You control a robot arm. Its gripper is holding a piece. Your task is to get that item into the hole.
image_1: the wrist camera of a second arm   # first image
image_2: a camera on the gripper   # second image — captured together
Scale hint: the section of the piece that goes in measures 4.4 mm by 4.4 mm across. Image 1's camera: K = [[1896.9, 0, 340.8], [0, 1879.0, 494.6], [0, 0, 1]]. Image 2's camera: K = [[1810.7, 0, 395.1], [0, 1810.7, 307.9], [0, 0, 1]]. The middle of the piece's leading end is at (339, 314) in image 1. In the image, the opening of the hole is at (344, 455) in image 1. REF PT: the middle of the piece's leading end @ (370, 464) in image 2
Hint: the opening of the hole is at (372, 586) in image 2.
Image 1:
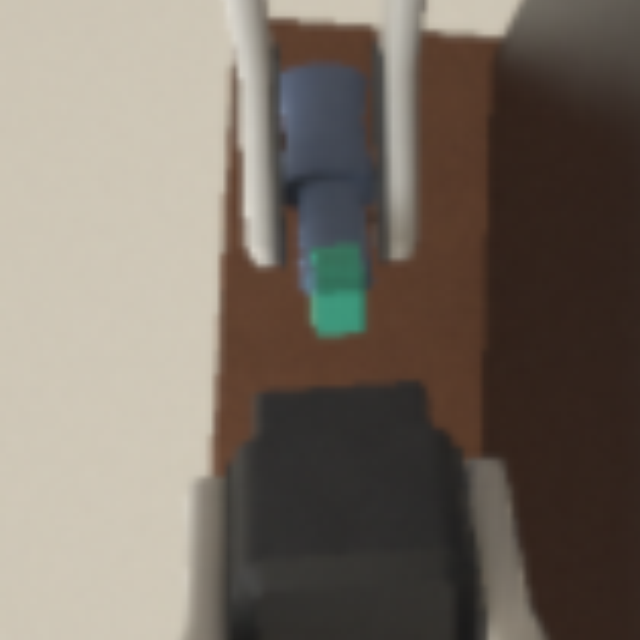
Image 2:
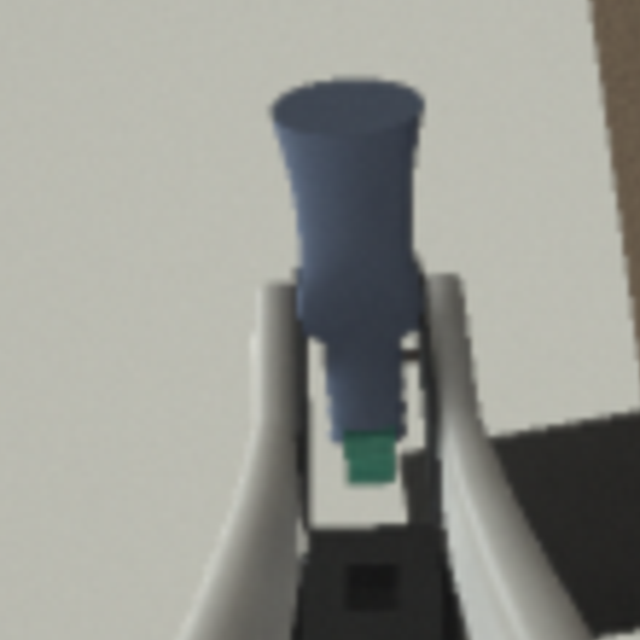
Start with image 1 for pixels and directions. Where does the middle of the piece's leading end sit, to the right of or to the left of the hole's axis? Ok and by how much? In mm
0 mm
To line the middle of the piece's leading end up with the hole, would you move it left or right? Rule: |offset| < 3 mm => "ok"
ok
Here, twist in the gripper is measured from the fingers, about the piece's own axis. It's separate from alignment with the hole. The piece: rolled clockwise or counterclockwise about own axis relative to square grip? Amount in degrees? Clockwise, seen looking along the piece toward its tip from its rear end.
Unclear from this view: somewhere between 26 degrees clockwise and 7 degrees counterclockwise. I'd look again from closer, or from another side.
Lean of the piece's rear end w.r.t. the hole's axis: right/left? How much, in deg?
0 degrees
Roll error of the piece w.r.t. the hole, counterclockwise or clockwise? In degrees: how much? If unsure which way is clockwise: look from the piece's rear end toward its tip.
Unclear from this view: somewhere between 4 degrees clockwise and 29 degrees counterclockwise. A closer look or another angle would help.
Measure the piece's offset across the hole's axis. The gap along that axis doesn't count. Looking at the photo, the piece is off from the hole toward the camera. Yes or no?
No
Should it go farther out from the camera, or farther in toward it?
Farther in toward the camera, 1 mm.
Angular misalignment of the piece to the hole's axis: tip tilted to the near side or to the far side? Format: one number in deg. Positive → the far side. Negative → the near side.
-1
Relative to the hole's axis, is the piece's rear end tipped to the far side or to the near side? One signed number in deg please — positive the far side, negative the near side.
1
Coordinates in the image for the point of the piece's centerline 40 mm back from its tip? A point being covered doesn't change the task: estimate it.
(323, 117)
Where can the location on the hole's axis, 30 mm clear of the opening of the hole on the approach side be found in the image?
(331, 263)
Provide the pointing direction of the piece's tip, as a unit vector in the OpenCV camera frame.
[0.04, 0.60, -0.80]
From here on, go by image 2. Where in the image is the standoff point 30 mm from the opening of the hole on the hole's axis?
(362, 435)
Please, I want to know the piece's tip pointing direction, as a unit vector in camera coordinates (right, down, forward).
[0.02, 0.56, 0.83]
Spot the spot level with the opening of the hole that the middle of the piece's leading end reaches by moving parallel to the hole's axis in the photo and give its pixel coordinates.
(377, 576)
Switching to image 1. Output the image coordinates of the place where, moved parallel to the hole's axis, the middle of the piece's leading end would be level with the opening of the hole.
(351, 466)
